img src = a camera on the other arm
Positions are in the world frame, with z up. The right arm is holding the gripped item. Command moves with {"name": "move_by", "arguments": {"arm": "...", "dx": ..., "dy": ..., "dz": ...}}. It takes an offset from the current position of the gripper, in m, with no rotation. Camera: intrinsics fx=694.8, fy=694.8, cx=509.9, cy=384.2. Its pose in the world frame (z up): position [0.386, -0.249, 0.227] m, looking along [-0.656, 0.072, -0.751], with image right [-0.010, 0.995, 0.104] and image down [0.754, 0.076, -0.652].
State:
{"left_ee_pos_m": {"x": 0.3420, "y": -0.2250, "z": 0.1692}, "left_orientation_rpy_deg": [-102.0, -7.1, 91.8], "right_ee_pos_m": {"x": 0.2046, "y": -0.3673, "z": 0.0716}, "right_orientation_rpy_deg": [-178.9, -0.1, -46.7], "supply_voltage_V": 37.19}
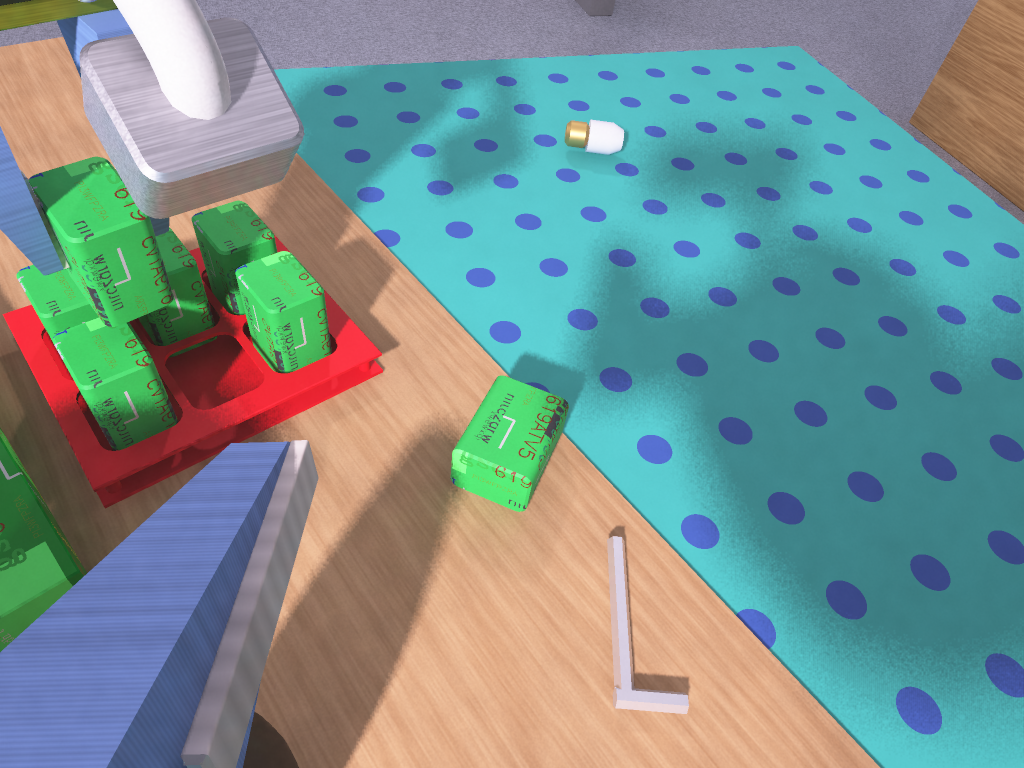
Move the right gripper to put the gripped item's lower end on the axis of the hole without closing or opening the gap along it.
{"name": "move_by", "arguments": {"arm": "right", "dx": -0.0016, "dy": 0.0218, "dz": 0.0000}}

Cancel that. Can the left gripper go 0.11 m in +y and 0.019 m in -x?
{"name": "move_by", "arguments": {"arm": "left", "dx": -0.0190, "dy": 0.1100, "dz": 0.0000}}

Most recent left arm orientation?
[-102.0, -7.1, 91.8]
